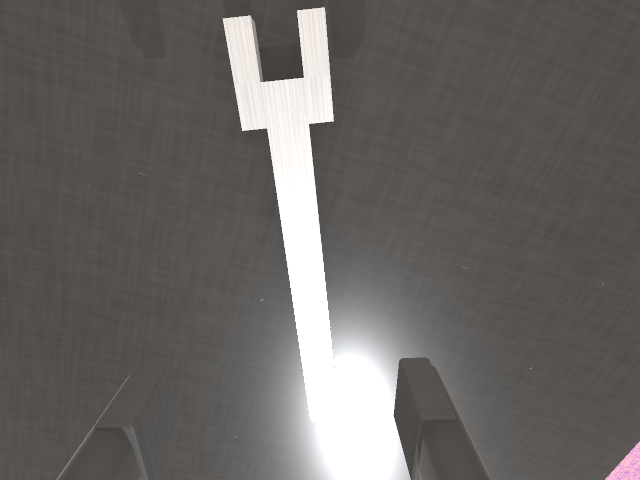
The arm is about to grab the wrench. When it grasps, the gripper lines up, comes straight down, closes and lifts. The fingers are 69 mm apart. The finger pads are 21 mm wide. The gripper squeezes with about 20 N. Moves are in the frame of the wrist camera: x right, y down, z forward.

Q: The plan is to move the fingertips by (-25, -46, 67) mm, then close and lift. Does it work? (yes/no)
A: no

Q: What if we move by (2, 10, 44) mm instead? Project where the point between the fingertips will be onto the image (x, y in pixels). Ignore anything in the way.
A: (299, 369)

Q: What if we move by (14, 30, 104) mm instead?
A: (324, 362)
